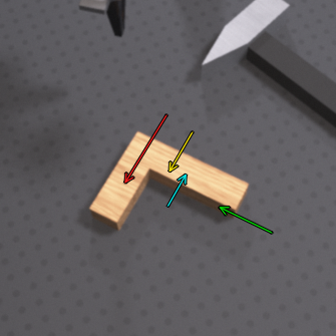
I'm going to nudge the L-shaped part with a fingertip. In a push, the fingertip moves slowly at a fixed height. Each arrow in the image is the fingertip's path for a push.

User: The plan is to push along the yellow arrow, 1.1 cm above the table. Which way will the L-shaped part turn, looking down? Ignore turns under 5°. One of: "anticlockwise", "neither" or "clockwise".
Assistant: neither

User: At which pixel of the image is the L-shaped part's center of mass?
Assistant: (163, 180)

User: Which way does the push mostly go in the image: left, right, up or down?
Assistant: down

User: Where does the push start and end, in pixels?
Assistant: From (192, 132) to (169, 170)
